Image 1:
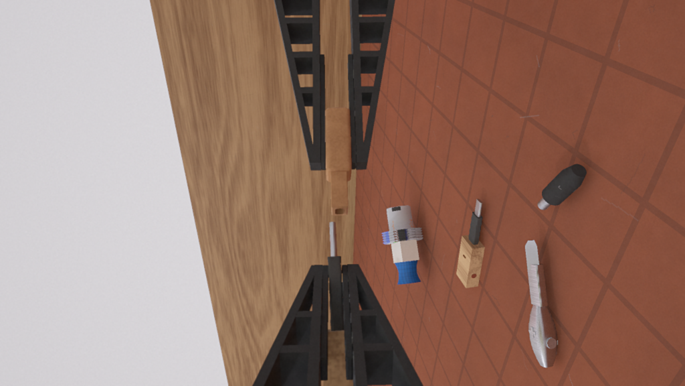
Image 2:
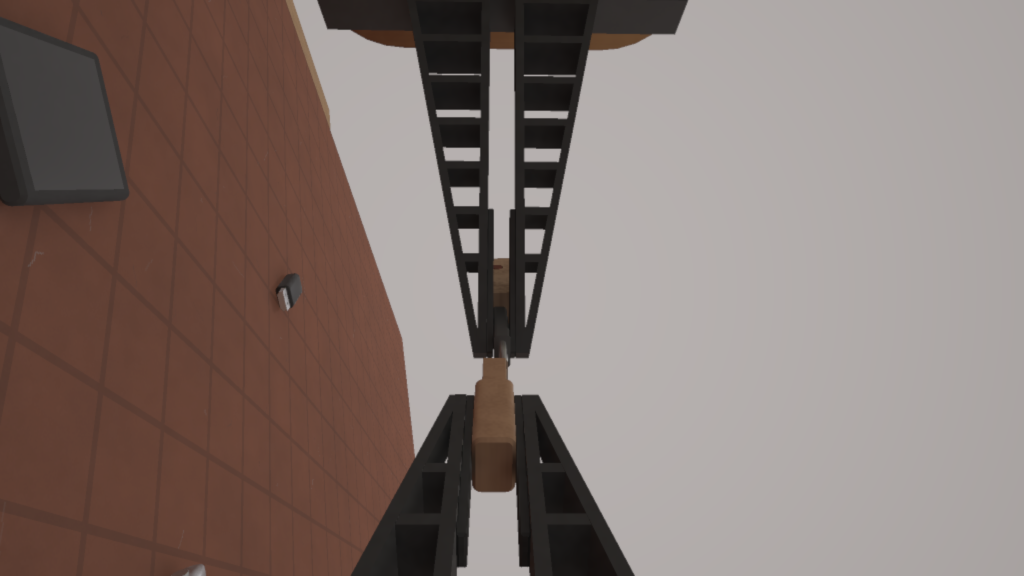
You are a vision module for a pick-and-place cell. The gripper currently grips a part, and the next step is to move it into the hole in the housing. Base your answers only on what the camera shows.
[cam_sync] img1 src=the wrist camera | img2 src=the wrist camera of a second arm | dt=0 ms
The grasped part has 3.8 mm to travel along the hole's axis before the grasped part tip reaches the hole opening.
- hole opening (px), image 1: (339, 211)
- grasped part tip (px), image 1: (332, 223)
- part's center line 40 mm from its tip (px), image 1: (338, 351)
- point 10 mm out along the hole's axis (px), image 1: (340, 241)
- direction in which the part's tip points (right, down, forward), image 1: [-0.05, -0.97, 0.25]
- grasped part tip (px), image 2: (504, 370)
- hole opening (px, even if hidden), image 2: (494, 375)
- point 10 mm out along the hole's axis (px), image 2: (494, 355)
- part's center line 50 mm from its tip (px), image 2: (497, 301)
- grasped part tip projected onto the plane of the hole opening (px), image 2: (504, 378)
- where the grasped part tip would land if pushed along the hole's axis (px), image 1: (332, 212)
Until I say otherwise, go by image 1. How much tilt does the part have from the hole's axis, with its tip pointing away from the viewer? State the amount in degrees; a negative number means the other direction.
-3
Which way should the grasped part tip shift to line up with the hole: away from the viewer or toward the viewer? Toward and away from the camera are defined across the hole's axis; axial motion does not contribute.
toward
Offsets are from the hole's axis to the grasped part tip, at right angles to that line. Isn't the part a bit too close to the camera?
No
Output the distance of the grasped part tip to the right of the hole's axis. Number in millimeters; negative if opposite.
-2
